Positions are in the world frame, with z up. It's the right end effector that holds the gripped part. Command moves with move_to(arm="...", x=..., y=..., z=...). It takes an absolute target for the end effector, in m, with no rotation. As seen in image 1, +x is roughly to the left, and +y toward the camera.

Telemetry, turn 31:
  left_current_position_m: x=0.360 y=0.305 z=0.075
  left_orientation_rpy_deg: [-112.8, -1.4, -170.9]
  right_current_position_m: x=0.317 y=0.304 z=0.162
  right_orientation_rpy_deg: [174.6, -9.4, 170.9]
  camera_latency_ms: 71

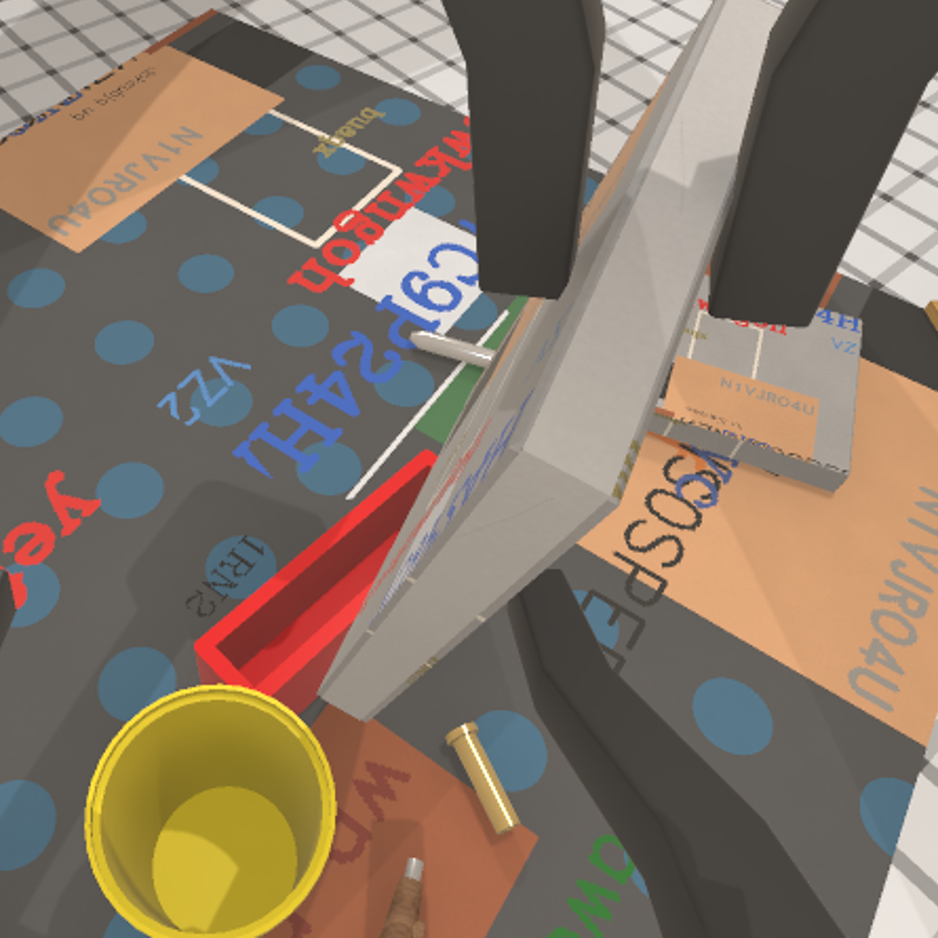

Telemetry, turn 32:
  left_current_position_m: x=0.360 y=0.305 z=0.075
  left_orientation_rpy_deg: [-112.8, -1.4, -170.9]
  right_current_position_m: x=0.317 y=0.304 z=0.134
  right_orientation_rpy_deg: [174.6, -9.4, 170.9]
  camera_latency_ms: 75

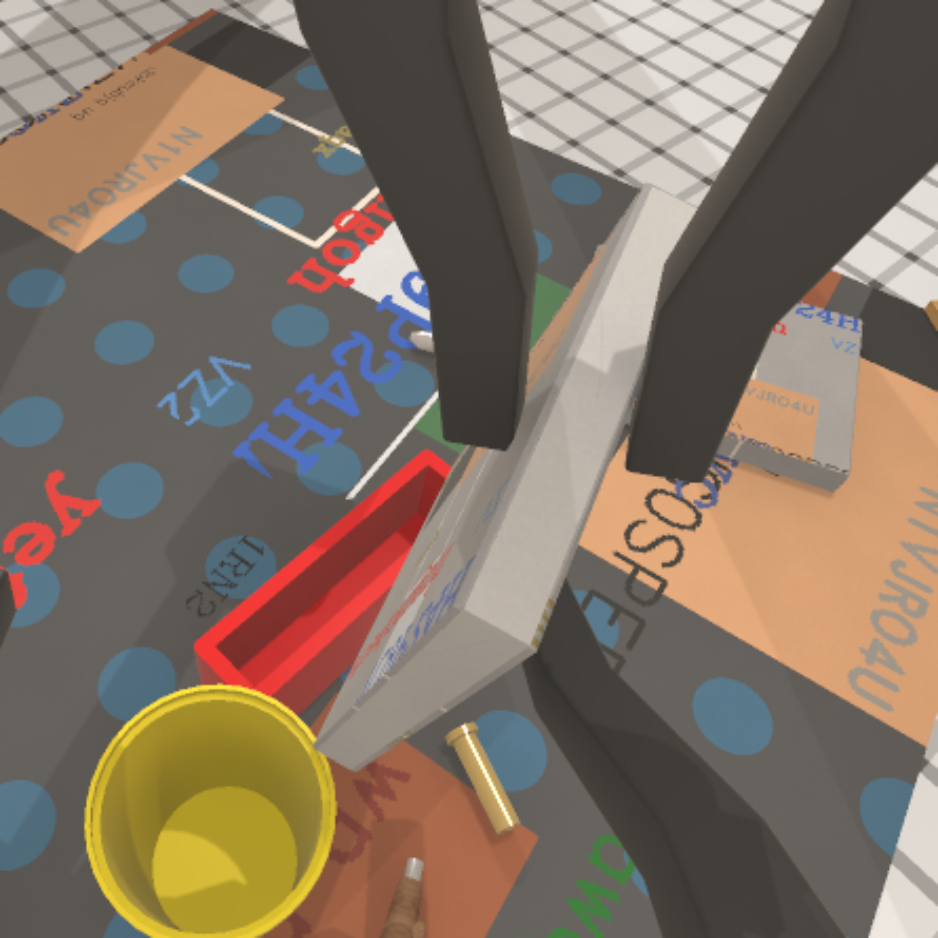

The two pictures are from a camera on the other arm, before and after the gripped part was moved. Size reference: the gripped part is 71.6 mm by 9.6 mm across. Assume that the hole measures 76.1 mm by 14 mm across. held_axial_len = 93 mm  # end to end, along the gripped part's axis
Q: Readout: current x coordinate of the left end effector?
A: 0.360
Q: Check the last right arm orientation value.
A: [174.6, -9.4, 170.9]
